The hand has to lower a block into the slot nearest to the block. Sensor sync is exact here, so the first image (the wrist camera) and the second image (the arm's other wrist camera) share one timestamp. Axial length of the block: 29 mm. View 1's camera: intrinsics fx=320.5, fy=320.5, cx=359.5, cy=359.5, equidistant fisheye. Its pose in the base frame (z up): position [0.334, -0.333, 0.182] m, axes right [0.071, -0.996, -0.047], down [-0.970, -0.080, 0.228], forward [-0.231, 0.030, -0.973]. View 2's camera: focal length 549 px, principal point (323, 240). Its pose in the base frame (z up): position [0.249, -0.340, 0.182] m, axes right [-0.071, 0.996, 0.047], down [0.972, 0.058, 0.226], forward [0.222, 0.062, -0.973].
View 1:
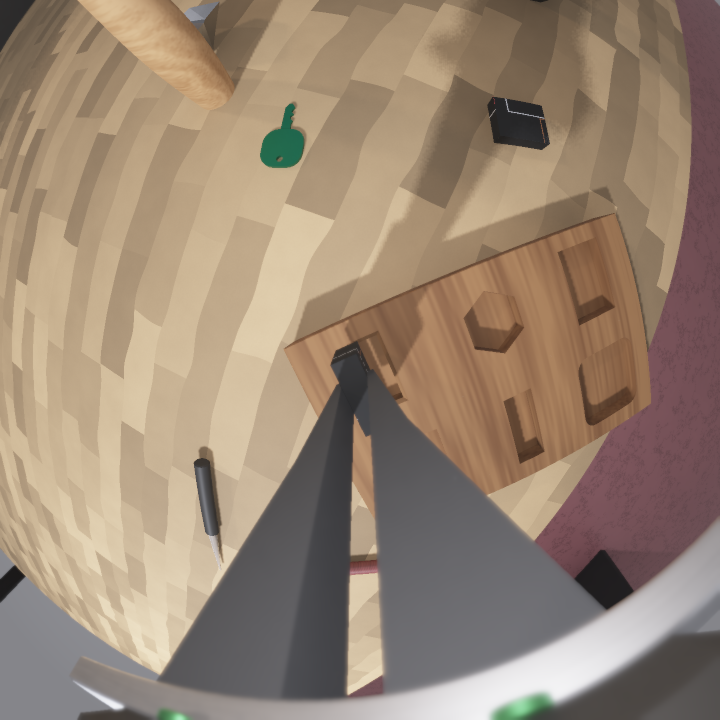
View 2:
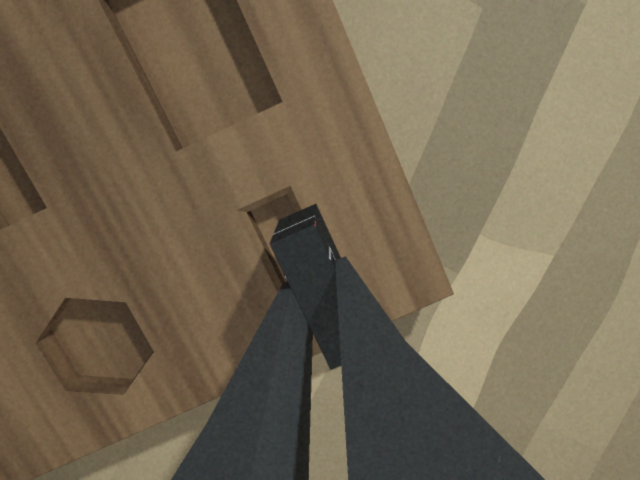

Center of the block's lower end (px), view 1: (361, 377)
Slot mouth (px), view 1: (378, 372)
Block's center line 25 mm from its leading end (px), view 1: (361, 393)
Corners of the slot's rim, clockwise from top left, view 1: (352, 346), (376, 335), (403, 398), (380, 407)
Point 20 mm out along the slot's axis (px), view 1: (378, 384)
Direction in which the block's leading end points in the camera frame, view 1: [0.00, -0.23, 0.97]
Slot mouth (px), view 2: (292, 258)
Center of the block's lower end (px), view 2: (322, 265)
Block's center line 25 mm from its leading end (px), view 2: (322, 293)
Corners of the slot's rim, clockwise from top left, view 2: (245, 213), (287, 194), (337, 301), (298, 319)
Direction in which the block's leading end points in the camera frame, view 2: [0.00, -0.23, 0.97]
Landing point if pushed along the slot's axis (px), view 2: (321, 258)
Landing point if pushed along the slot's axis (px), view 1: (361, 372)

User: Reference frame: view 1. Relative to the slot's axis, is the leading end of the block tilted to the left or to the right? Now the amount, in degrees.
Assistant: Left, 3°

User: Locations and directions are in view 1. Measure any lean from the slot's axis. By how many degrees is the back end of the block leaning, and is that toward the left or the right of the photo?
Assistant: 3°, toward the right.

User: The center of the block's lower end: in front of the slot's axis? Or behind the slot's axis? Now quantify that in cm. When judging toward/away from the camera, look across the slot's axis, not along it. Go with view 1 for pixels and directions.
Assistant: Behind, 0.05 cm

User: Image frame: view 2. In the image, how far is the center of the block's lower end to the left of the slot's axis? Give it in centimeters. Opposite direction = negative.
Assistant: -0.87

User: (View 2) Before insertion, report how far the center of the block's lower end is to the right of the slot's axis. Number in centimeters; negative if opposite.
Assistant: 0.87
